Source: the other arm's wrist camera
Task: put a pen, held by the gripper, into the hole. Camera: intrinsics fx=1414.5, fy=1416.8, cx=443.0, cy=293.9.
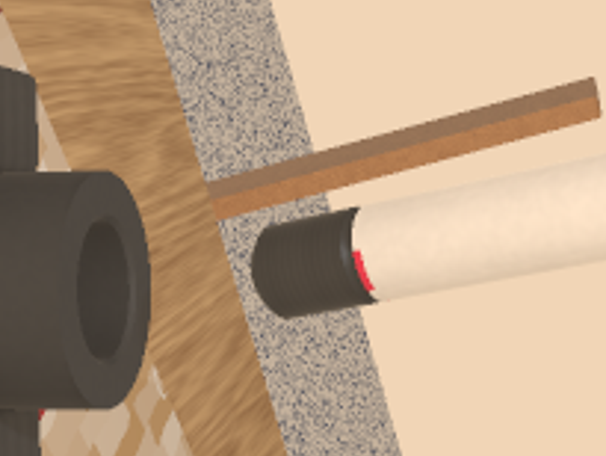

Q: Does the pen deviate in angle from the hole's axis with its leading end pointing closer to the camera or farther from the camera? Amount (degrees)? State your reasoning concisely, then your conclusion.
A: If it were straight, the pen would be seen about 74° from end-on
It's seen about 58° from end-on
Its back end leans 74 - 58 = 16° closer to the camera, so its leading end points farther from the camera
So: 16° farther
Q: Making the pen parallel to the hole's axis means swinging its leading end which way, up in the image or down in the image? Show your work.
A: Leading end at [270, 274]
20 mm back along its center line: [504, 227]
If it were straight, that would be at [527, 271]
The difference has a component of 43.1 px up in the image
At about 13.66 px/mm, that's 43.1 / 13.66 = 3.2 mm
Its back end leans asin(3.2 / 20) = 9° that way, so its leading end points down in the image
So: Up
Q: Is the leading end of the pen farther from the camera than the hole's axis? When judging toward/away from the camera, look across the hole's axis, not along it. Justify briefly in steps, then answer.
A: Leading end at [270, 274], hole at [108, 290]
Gap along the axis ≈ 13.6 mm
Pushed straight in, it lands at [103, 275]
Its miss has a component of 5.0 px closer to the camera
Scale that way ≈ 4.95 px/mm
Offset = 5.0 / 4.95 = 1.0 mm
So: No
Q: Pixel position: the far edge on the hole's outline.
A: [134, 289]
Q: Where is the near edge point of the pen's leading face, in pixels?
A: [251, 275]
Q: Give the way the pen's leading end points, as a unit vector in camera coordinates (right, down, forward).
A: [-0.89, 0.16, 0.43]
